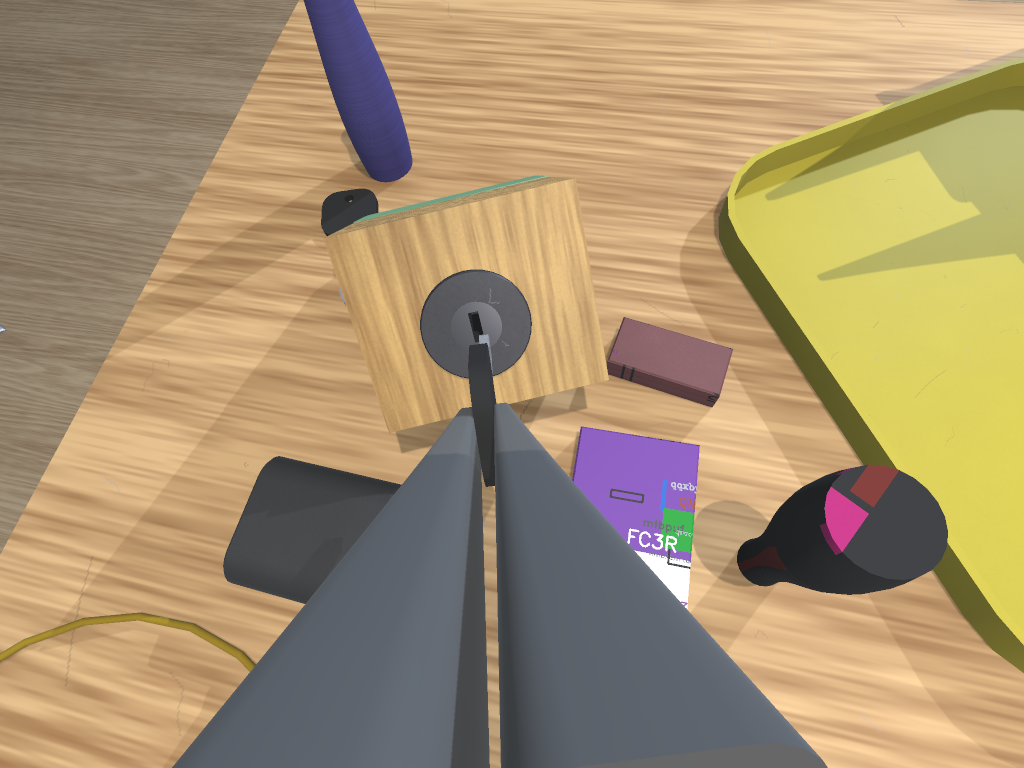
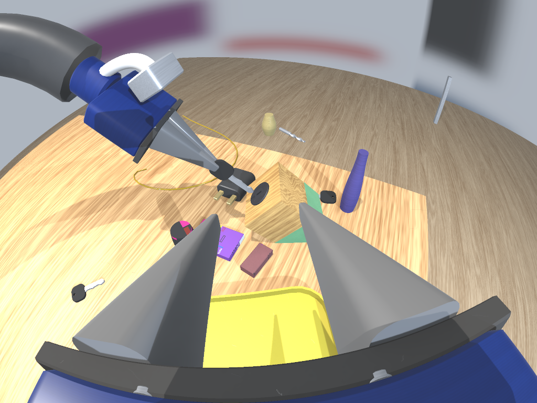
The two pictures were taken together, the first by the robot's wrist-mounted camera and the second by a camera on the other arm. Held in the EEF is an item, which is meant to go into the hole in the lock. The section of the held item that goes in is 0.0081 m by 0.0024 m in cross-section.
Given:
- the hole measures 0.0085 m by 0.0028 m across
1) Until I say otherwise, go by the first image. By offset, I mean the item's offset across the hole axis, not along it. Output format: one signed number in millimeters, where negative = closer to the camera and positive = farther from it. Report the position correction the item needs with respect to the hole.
-2.0
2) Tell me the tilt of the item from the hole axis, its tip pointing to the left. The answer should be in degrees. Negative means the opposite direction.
-3
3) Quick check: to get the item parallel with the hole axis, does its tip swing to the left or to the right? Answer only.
left
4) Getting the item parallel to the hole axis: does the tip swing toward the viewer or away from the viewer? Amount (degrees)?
away, 1 degree
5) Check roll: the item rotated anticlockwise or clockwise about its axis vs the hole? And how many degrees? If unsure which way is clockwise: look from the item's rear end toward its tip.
clockwise, 6 degrees
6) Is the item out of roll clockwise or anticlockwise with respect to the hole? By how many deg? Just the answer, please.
clockwise, 6 degrees
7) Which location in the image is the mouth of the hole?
x=476, y=327
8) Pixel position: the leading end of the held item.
x=485, y=340
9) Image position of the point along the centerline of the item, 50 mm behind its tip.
x=487, y=424
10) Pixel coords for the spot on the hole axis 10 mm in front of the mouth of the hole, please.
x=477, y=336
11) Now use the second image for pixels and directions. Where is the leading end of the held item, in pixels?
x=252, y=191
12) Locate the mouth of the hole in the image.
x=258, y=193
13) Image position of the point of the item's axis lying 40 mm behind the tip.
x=225, y=172
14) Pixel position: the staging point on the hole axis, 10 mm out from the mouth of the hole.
x=252, y=188
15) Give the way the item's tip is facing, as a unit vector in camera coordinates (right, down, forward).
[0.73, 0.50, 0.47]
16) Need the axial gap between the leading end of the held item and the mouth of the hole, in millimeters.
7.5 mm
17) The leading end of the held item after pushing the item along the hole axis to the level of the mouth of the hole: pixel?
x=257, y=195
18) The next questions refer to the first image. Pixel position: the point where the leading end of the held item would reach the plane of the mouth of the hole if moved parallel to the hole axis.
x=483, y=333
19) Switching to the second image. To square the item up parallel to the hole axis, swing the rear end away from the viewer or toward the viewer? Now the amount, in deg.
toward, 3 degrees
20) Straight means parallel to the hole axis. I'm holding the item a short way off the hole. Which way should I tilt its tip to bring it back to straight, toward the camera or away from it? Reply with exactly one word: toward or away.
away
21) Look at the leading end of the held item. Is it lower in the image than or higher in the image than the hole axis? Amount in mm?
lower, 2.6 mm
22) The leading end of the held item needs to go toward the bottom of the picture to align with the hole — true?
no
